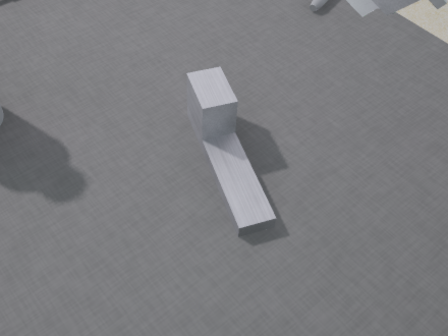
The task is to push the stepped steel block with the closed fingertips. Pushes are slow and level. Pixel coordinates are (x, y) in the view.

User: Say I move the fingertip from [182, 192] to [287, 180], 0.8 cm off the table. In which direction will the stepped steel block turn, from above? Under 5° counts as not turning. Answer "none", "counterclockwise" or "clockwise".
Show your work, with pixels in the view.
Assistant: In the view, it goes mostly right.
The center of mass is at [219, 132]. Projected to the push's height, it's at [219, 139].
The push's line passes below the center of mass.
Pushing right, below the center of mass, turns it counterclockwise.
Answer: counterclockwise
